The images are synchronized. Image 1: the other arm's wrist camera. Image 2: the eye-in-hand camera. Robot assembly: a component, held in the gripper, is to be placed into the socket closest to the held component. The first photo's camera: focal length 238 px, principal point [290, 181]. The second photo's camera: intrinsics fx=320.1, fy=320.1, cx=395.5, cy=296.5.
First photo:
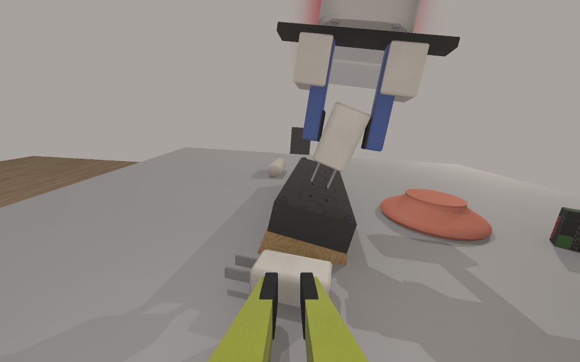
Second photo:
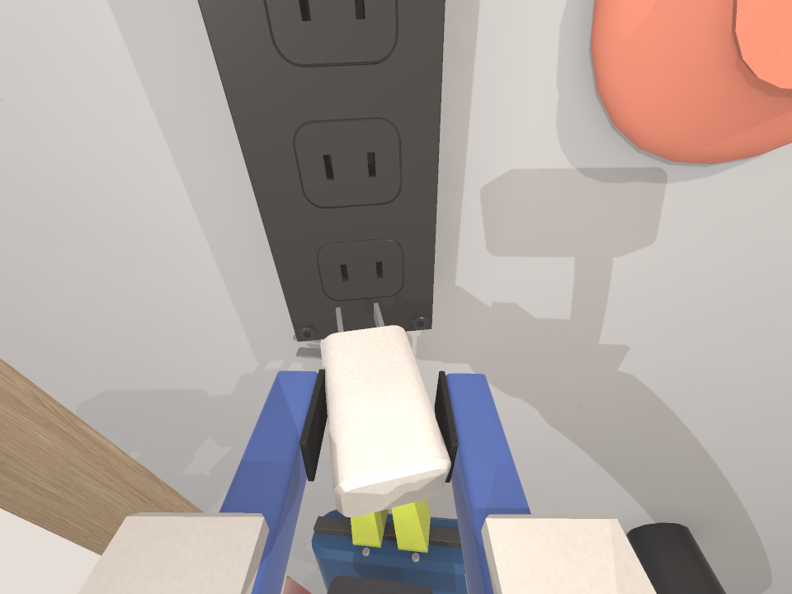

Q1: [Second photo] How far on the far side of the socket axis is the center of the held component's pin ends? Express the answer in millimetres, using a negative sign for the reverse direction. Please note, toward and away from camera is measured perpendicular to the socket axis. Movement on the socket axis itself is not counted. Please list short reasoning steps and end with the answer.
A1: The second photo: leading end at [357, 311], socket at [362, 271]
The first photo: leading end at [319, 183], socket at [318, 198]
Let g be the gap along the axis, d the offset away from the second photo's camera, and s the offset to the right in the second photo
s ≈ -2.0 mm
In the second photo it looks 13.5 mm out along the axis: 0.51 g + 0.86 d + 0.01 s = 13.5
In the first photo it looks 10.5 mm out along the axis: 0.95 g - 0.3 d - 0.01 s = 10.5
Solving: g = 13.5 mm, d = 7.7 mm
Answer: +7.7
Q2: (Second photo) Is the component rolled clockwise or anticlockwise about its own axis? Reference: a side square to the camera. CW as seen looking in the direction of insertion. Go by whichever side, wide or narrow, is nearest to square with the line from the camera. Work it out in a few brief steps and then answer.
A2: Across its leading end, its midline runs from [336, 314] to [377, 309]
Square to the camera, that would run from [336, 315] to [377, 307]
So it's rolled about 7° clockwise
Answer: clockwise
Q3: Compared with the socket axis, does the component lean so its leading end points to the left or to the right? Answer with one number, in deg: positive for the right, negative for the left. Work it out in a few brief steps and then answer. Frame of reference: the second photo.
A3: Leading end at [357, 311]
50 mm back along its center line: [387, 458]
If it were straight, that would be at [358, 454]
The difference has a component of 29.8 px to the right
At about 4.58 px/mm, that's 29.8 / 4.58 = 6.5 mm
Its rear end leans asin(6.5 / 50) = 7° that way, so its leading end points to the left
Answer: -7
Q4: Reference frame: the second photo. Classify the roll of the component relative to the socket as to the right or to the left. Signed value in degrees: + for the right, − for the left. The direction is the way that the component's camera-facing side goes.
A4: +4
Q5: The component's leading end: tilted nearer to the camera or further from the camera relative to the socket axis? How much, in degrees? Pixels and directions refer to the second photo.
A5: nearer, 4°
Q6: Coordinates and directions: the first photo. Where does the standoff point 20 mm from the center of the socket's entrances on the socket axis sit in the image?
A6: [325, 174]
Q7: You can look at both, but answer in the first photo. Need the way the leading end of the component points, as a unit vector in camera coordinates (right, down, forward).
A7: [-0.34, 0.87, 0.35]
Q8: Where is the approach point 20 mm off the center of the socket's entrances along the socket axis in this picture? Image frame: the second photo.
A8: [363, 304]
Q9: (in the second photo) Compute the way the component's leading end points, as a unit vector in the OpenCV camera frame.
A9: [-0.23, -0.63, 0.75]
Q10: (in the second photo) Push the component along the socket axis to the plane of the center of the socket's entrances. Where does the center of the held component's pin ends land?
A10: [357, 289]
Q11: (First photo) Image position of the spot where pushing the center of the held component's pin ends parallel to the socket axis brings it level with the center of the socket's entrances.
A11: [314, 200]
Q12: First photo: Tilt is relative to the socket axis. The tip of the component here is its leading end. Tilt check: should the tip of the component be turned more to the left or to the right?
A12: right
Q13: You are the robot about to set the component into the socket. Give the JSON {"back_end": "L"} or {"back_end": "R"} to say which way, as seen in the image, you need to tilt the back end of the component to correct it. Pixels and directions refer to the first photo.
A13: {"back_end": "L"}
